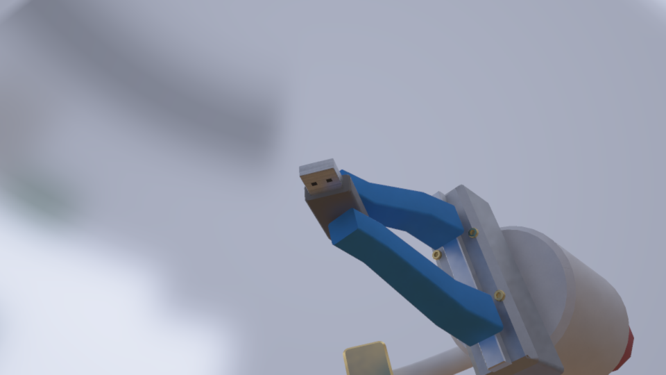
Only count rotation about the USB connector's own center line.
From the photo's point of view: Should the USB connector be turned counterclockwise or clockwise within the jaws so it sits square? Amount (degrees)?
Counterclockwise, 7°

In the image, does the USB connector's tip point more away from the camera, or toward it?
Toward
